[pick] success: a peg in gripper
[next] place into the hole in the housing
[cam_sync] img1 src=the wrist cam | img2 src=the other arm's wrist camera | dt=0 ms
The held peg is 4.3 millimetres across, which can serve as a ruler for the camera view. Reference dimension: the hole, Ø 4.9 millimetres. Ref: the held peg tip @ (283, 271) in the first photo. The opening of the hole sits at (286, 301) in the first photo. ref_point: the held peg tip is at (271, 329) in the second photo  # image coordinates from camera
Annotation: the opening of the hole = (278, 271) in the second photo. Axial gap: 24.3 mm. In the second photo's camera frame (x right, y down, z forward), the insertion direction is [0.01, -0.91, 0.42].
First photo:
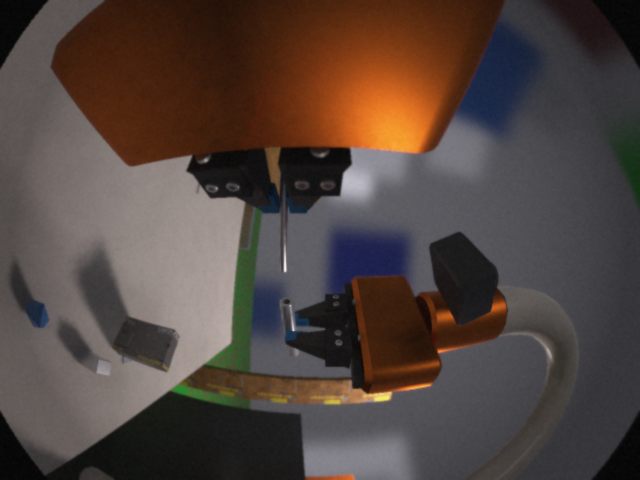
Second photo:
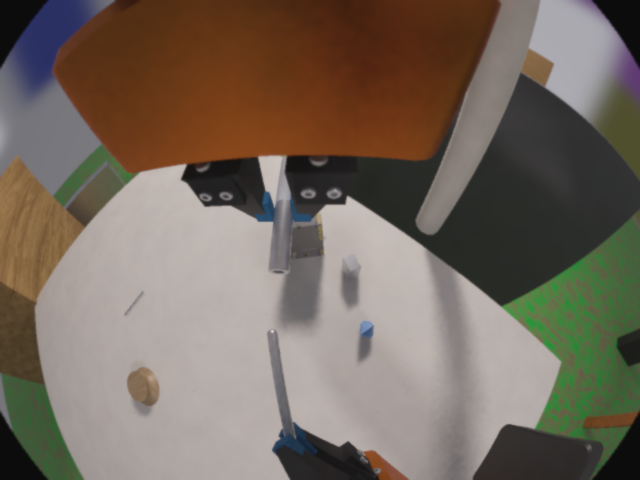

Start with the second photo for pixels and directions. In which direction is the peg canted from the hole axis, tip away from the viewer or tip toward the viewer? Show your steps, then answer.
Tip at (271, 329)
30 mm back along its center line: (283, 401)
If it were straight, that would be at (270, 400)
The difference has a component of 2.8 px toward the viewer
At about 0.68 px/mm, that's 2.8 / 0.68 = 4.1 mm
Its rear end leans asin(4.1 / 30) = 8° that way, so its tip points away from the viewer
So: Away
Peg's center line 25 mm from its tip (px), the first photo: (283, 239)
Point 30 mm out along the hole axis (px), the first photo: (282, 265)
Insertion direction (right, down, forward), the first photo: [-0.01, 0.87, 0.49]
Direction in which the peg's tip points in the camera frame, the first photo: [-0.11, 0.76, 0.64]
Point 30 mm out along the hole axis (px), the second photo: (275, 343)
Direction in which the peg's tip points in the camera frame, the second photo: [-0.18, -0.85, 0.50]
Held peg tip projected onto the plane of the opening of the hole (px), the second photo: (275, 271)
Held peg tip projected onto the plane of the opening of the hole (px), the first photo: (286, 299)
